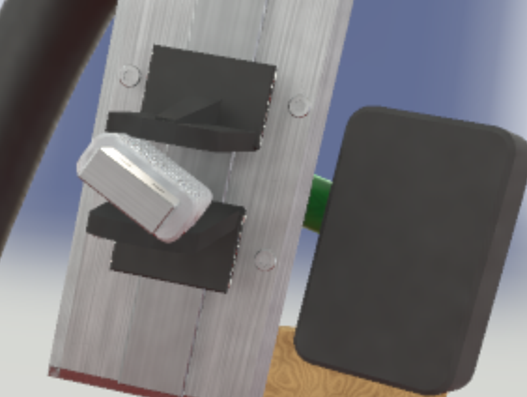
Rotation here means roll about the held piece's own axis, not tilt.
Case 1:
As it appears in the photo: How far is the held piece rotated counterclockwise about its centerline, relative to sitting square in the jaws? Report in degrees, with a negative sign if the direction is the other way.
-26.4

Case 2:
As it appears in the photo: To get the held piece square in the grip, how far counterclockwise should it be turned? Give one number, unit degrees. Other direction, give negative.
+26.4

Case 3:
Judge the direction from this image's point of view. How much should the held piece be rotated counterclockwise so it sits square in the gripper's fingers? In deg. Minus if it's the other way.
+26.4

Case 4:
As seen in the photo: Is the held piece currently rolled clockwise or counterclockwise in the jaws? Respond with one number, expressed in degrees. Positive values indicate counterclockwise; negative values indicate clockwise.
-26.4

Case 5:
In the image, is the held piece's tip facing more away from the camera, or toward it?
Toward
